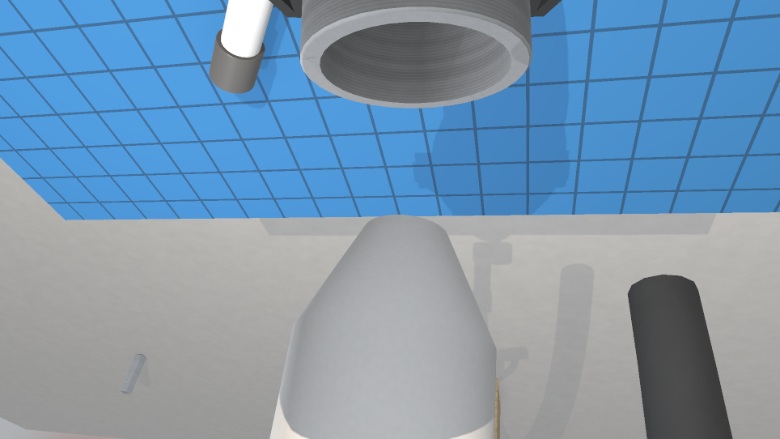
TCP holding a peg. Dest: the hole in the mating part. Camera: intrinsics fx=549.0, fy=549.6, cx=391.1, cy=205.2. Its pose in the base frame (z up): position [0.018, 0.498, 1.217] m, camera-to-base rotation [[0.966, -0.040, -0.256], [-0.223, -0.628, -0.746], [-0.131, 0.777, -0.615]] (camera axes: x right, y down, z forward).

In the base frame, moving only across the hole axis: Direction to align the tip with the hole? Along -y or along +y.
+y
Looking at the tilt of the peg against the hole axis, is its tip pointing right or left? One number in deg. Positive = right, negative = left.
6
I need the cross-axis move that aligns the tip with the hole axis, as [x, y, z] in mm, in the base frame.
[2.0, 1.9, 1.1]
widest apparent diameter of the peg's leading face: 84 px
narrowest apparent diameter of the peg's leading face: 37 px
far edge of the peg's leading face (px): (404, 252)
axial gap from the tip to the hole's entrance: 26 mm
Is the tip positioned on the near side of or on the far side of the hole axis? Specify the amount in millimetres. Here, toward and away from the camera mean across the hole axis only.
far side, 3 mm
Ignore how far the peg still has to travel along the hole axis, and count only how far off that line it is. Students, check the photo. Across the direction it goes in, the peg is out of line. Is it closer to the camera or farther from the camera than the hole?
Farther
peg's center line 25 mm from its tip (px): (386, 403)
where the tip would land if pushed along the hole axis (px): (405, 76)
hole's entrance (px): (414, 69)
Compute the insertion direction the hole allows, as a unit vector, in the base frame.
[0.00, 0.49, -0.87]
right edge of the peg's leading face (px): (448, 238)
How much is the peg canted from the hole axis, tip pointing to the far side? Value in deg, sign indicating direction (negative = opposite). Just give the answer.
19
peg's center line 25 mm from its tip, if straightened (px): (405, 404)
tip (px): (405, 235)
